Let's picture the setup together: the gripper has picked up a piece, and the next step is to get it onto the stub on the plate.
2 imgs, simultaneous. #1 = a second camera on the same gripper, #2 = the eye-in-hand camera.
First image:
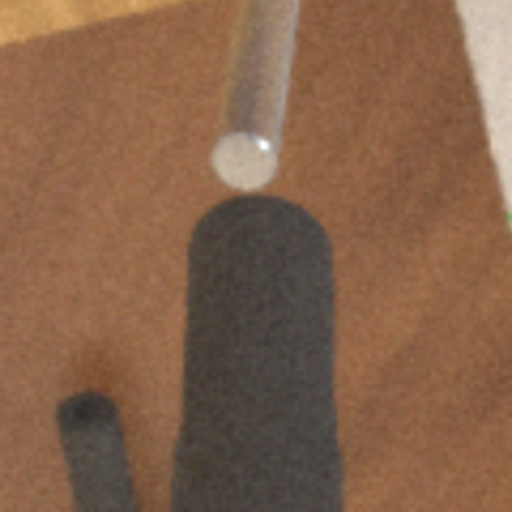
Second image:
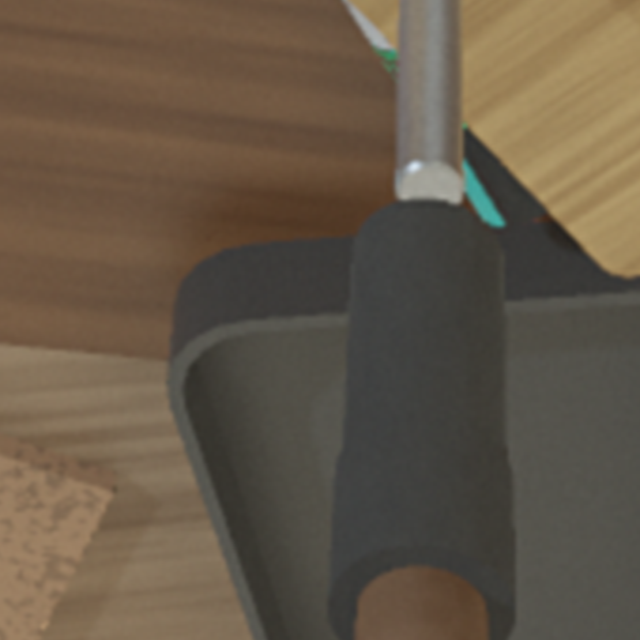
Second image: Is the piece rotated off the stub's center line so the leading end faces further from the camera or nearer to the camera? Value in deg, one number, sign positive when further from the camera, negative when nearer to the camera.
4

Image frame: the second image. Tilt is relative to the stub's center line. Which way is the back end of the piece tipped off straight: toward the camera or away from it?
The back end is tipped toward the camera.

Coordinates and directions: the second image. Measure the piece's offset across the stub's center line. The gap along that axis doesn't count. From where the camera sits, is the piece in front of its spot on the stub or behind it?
in front
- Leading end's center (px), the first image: (261, 253)
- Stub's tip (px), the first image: (243, 164)
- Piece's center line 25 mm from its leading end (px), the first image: (257, 478)
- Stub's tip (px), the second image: (430, 192)
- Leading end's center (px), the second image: (428, 260)
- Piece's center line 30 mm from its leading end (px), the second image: (423, 551)
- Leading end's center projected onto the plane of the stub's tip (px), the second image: (428, 166)
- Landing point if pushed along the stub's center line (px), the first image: (272, 175)
